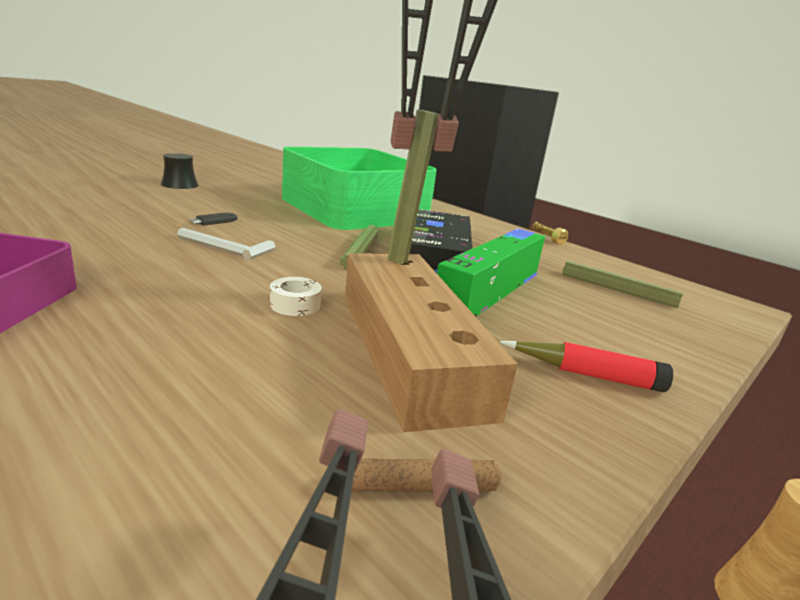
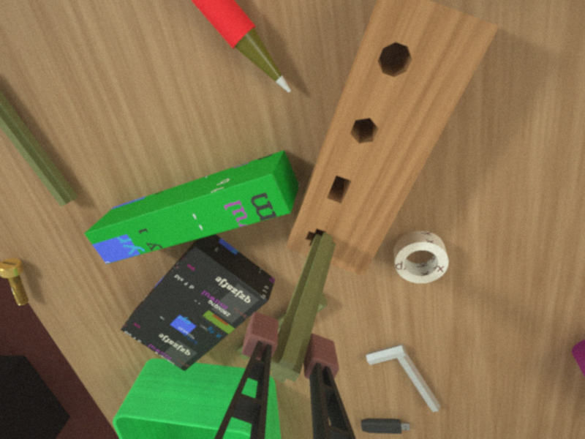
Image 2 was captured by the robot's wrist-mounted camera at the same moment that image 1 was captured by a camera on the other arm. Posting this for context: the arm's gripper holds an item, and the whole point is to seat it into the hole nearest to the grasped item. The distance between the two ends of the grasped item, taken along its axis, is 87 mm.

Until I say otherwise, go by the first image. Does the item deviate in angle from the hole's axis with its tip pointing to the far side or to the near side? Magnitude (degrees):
1° to the near side
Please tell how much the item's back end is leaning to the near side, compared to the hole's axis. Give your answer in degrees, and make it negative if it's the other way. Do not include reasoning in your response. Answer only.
-1
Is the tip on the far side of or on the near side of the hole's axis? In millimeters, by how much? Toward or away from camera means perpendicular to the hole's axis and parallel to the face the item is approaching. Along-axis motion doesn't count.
1 mm to the near side
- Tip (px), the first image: (397, 260)
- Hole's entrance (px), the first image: (403, 261)
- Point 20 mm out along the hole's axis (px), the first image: (407, 229)
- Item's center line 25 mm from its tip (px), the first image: (405, 220)
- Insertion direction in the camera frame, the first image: [-0.11, 0.91, 0.40]
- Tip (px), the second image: (324, 242)
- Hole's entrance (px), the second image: (317, 239)
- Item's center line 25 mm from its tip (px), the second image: (315, 269)
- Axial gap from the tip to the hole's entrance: 1 mm
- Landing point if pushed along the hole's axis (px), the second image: (324, 241)
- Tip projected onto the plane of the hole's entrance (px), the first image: (397, 261)
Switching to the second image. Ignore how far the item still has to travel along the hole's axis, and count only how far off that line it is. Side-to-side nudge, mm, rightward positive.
-4 mm
